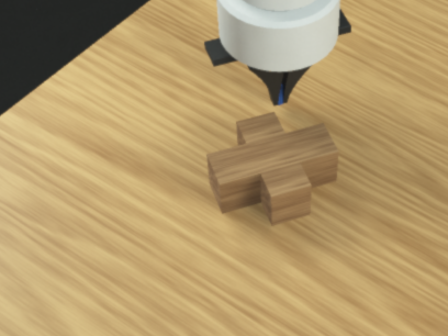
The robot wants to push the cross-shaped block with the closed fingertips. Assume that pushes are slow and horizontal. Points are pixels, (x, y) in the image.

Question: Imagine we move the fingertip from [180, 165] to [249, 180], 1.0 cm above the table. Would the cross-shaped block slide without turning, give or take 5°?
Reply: No
